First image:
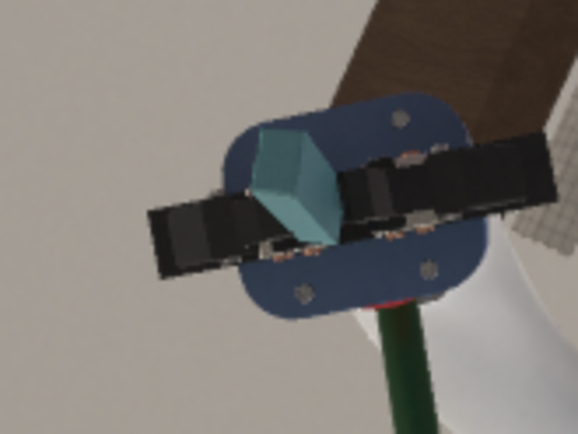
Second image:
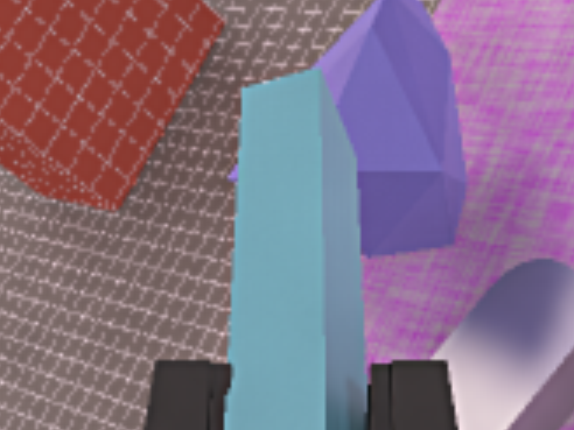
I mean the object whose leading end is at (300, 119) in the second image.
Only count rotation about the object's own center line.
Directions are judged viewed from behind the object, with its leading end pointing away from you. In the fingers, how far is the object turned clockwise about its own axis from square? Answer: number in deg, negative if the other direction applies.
-19
